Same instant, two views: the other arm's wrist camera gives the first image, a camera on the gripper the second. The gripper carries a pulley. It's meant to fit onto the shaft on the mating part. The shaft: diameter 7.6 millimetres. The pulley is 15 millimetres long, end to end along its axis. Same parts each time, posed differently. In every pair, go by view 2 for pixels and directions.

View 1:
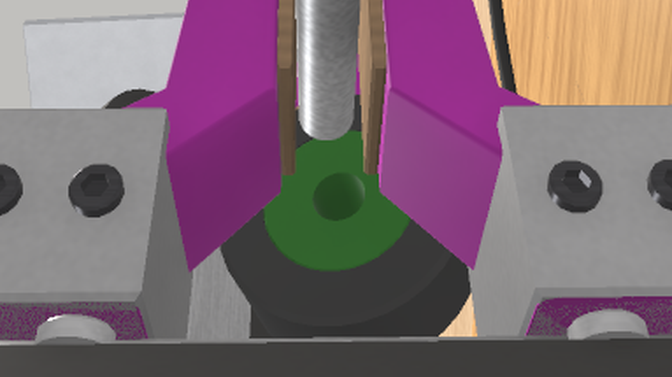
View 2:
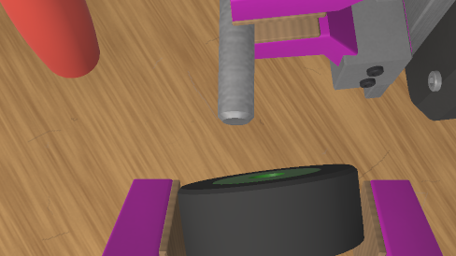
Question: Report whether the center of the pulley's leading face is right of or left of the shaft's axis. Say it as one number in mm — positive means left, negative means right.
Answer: -6.4
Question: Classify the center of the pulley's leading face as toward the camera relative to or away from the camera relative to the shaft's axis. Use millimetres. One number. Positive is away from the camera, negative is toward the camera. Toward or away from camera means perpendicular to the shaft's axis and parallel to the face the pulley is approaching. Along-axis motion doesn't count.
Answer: 1.8
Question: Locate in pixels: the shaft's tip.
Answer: (235, 121)
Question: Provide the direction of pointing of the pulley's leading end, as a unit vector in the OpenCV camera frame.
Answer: [-0.13, -0.99, -0.11]

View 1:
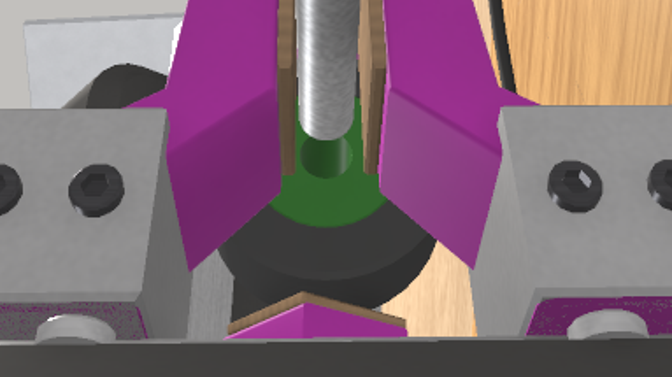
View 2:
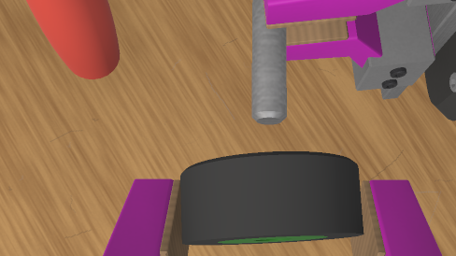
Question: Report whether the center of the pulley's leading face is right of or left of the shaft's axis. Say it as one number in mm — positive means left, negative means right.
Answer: 0.0
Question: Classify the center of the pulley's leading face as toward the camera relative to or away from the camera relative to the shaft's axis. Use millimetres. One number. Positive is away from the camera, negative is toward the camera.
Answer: 0.1
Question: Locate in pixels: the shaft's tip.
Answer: (269, 121)
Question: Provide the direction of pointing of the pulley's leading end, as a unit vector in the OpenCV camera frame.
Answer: [-0.05, -0.99, 0.14]

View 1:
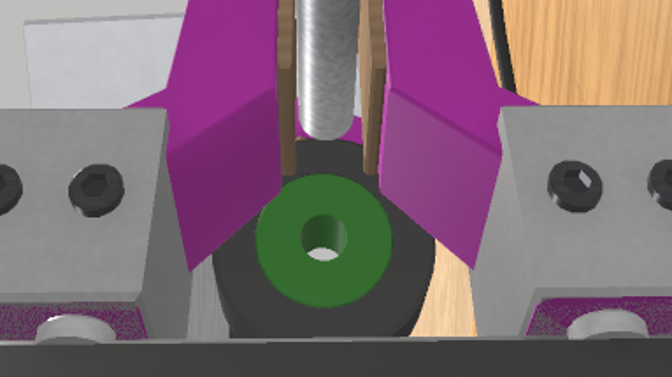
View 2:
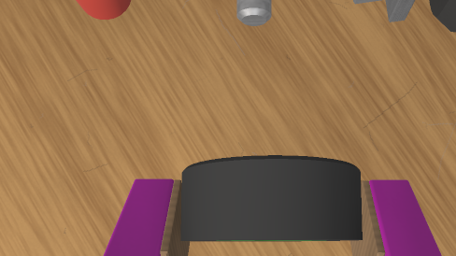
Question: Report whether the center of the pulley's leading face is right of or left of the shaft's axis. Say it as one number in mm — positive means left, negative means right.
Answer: -3.6
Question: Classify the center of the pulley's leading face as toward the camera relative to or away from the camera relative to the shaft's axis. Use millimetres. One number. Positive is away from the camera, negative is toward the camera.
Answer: -0.4
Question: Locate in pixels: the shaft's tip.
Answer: (254, 20)
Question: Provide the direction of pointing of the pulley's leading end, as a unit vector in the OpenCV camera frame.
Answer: [0.00, -0.99, 0.11]

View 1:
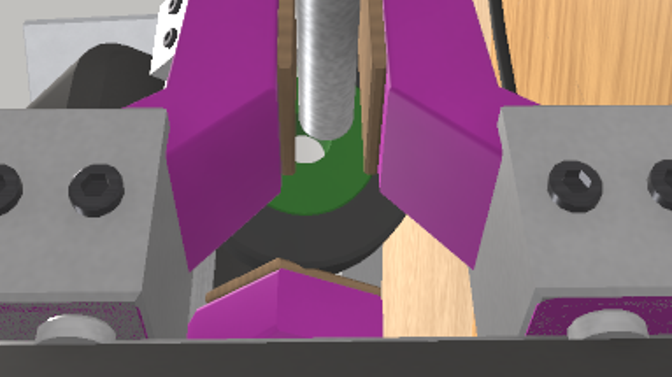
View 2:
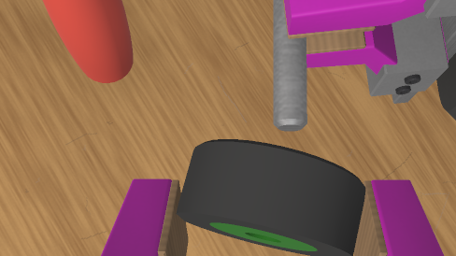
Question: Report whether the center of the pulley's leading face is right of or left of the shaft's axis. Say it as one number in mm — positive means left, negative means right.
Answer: 2.4
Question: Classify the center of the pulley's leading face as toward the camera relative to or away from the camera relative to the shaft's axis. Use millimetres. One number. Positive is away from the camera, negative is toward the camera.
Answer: -3.2
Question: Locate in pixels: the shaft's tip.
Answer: (290, 128)
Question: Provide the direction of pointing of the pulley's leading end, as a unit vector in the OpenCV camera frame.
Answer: [0.24, -0.95, 0.19]
